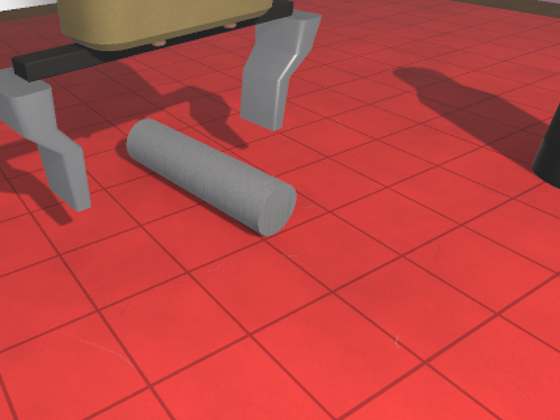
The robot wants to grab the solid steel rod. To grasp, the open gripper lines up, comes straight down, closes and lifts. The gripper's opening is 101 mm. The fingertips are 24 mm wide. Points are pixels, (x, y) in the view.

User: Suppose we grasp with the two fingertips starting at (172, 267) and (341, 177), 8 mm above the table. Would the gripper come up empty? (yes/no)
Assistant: no
